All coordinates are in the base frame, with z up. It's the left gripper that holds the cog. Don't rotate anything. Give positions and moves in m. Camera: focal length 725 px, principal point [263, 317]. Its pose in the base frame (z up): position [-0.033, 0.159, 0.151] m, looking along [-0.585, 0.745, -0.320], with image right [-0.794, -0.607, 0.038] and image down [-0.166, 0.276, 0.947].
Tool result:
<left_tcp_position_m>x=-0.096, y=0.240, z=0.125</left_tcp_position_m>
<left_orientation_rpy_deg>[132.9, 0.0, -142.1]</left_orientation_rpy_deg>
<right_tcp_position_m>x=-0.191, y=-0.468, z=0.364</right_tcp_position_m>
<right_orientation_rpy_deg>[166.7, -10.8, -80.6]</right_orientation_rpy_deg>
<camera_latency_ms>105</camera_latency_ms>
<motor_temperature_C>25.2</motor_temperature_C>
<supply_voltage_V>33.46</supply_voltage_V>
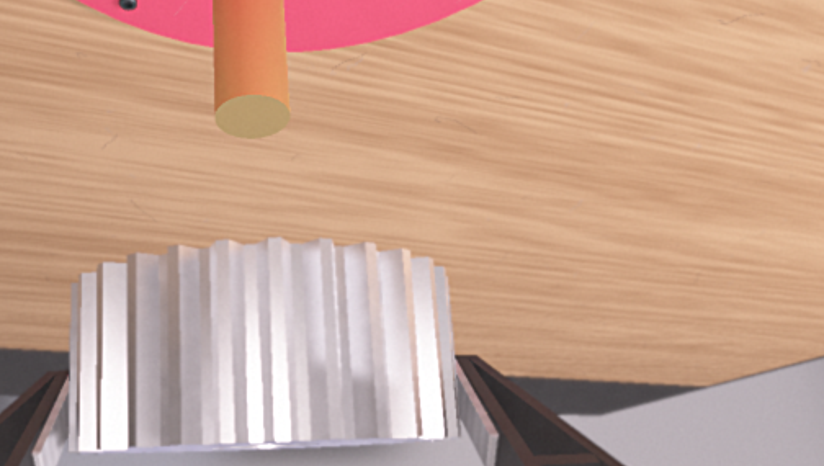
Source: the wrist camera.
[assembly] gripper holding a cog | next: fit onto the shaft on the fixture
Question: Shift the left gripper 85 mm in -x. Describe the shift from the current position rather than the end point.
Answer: x=-0.085, y=0.000, z=0.000
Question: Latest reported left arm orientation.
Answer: [132.9, 0.0, -142.1]
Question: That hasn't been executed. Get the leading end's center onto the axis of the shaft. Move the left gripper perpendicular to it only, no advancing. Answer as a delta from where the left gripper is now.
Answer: x=-0.005, y=0.006, z=0.000
